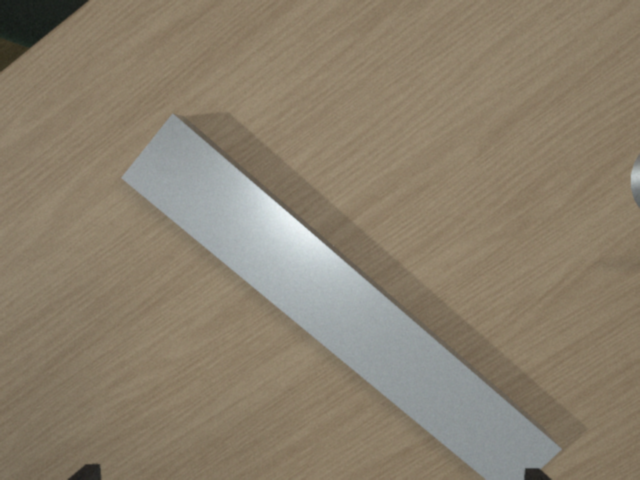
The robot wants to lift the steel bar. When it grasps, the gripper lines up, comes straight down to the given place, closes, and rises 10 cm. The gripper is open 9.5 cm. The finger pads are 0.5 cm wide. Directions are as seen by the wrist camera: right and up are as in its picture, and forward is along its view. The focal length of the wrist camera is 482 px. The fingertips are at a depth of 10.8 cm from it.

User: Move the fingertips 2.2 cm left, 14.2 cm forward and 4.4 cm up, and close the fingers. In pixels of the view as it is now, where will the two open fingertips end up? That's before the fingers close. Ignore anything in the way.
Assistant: (183, 255) and (367, 257)

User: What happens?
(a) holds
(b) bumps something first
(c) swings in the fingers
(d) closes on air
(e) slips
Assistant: e

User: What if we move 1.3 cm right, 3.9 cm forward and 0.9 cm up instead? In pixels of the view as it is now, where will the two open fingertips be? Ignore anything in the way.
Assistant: (203, 382) and (514, 385)
